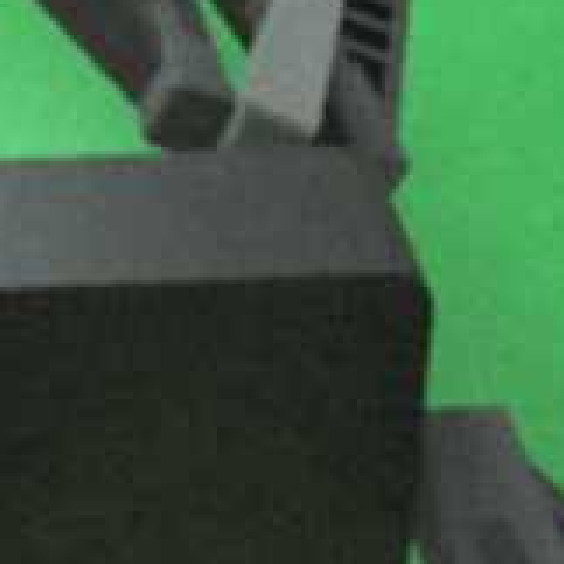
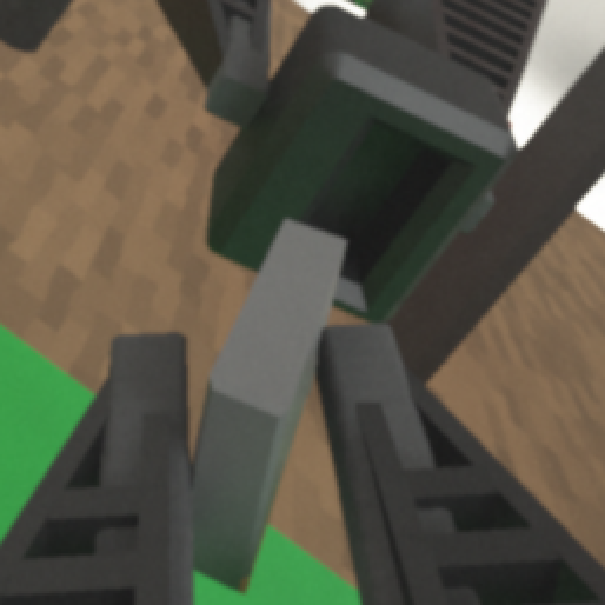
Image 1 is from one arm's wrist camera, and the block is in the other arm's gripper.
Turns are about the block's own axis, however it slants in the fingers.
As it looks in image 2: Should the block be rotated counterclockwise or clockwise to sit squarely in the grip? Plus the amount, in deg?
counterclockwise, 10 degrees

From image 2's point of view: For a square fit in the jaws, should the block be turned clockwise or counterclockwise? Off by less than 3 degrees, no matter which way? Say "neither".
counterclockwise

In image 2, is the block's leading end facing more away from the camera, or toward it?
away
